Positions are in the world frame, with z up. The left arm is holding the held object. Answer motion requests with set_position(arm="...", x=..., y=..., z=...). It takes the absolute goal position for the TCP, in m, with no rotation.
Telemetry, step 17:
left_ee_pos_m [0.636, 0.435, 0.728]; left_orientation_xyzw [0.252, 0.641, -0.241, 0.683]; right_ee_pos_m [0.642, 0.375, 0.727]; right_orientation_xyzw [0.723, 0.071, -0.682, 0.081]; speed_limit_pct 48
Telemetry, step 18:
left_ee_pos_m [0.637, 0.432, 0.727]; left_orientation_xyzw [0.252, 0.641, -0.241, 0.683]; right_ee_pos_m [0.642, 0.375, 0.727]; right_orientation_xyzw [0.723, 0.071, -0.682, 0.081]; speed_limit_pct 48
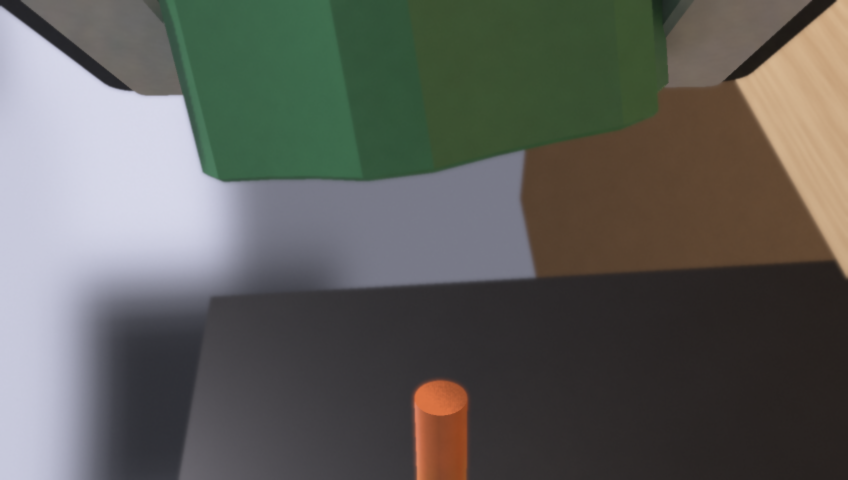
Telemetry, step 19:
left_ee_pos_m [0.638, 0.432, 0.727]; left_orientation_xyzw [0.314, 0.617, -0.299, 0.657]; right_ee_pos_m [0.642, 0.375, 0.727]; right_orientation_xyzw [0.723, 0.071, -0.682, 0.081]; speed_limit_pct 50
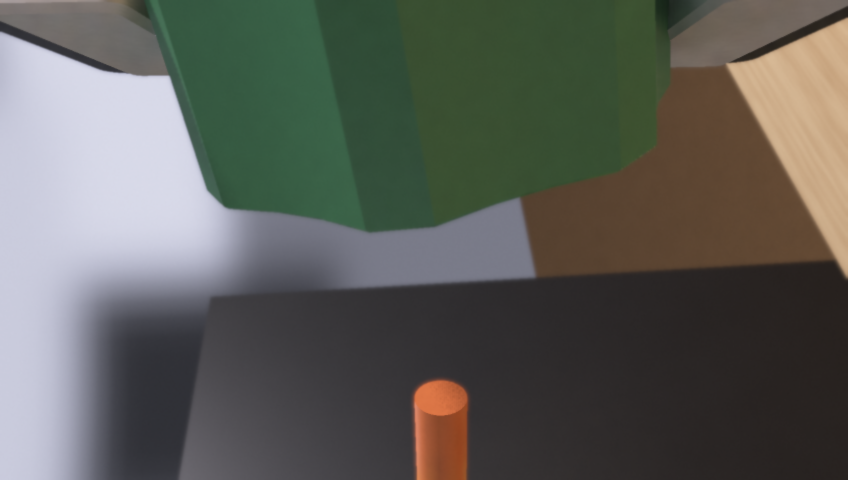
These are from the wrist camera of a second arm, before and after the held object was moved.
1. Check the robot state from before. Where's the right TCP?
[0.642, 0.375, 0.727]
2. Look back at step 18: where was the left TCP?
[0.637, 0.432, 0.727]
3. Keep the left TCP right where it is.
set_position(arm="left", x=0.638, y=0.432, z=0.727)
